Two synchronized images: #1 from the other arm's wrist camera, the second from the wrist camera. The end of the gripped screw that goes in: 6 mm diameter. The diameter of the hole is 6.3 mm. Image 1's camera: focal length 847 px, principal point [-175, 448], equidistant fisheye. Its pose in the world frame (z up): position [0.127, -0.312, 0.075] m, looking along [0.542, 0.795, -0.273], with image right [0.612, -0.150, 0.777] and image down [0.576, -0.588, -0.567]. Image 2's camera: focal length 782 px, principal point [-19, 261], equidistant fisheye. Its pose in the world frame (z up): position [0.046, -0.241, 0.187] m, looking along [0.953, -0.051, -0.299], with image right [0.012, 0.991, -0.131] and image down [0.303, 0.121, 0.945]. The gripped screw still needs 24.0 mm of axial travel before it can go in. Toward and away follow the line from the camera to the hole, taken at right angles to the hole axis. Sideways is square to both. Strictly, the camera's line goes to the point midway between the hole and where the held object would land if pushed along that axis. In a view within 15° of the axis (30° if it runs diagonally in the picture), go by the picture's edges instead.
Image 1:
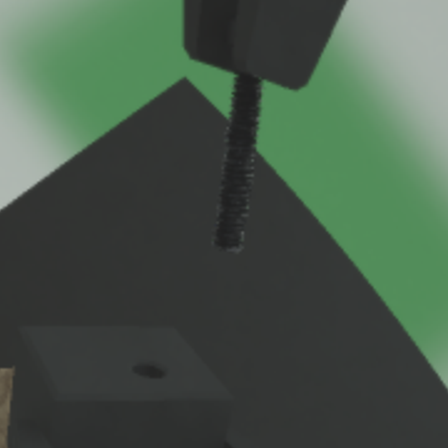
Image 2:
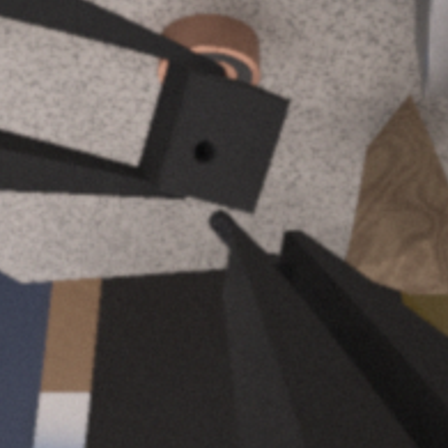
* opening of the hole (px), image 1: [148, 368]
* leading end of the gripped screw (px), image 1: [226, 247]
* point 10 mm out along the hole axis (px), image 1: [156, 319]
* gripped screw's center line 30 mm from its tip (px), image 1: [248, 82]
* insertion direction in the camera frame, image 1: [0.02, 0.85, 0.52]
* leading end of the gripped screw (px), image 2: [219, 220]
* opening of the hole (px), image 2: [205, 152]
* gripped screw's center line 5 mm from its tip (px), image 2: [224, 226]
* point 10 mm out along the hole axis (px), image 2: [215, 160]
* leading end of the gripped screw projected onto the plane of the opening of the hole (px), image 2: [195, 194]
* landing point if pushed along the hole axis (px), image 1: [204, 366]
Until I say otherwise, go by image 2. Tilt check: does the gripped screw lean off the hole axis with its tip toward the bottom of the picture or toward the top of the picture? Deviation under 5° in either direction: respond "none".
none
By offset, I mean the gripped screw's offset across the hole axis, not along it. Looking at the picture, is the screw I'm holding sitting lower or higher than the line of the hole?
lower
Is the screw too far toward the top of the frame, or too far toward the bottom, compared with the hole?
Too far toward the bottom
